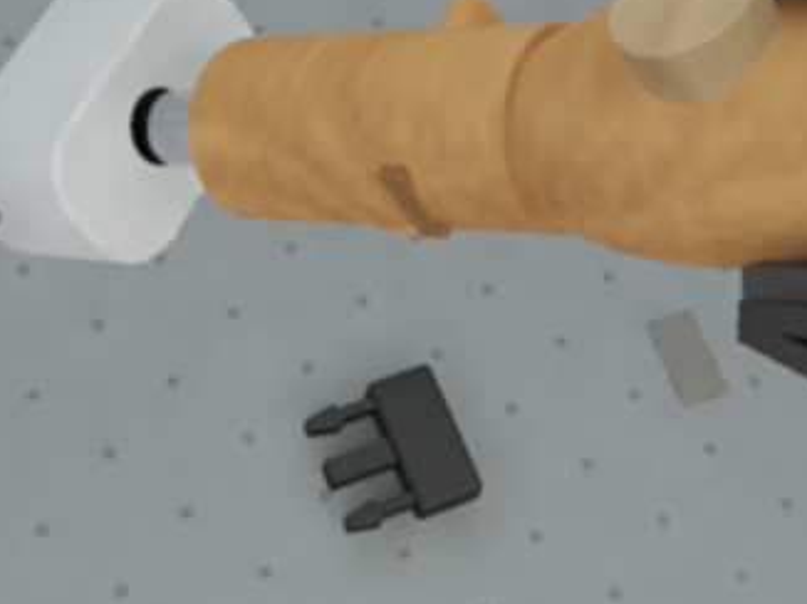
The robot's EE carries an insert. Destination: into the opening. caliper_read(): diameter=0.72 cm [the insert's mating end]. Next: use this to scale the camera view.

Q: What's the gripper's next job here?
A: It's lined up and straight, so push it straight in.
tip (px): (176, 128)
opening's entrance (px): (160, 126)
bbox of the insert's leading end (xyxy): [146, 90, 205, 166]
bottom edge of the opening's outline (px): (160, 166)
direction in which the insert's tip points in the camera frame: [-0.79, -0.05, 0.62]
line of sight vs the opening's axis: 41 degrees
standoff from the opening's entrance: 0.002 m
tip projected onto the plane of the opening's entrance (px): (160, 128)
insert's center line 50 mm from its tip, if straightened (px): (629, 138)
